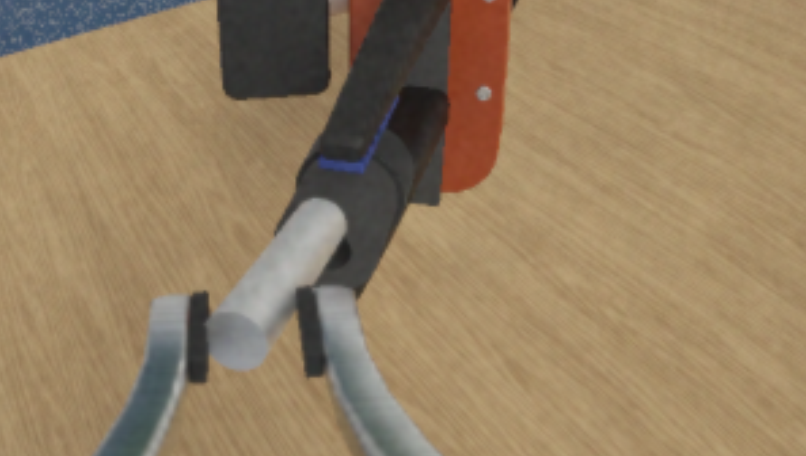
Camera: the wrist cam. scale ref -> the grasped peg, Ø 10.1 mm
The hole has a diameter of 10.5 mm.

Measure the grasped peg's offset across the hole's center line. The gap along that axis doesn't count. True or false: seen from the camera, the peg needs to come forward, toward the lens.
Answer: False

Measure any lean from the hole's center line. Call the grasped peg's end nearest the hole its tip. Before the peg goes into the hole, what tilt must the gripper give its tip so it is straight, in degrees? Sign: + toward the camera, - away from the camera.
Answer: +9°

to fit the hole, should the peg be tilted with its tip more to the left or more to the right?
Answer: left

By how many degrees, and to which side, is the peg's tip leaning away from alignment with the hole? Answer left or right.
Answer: 5 degrees, right
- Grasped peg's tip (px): x=320, y=223
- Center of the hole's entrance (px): x=325, y=249
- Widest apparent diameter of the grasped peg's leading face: 53 px
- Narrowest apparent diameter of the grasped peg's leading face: 47 px
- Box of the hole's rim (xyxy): [300, 227, 351, 270]
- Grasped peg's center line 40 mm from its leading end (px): x=243, y=329
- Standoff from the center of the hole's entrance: 4.8 mm
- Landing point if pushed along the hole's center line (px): x=326, y=209
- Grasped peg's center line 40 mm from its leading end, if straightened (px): x=249, y=367
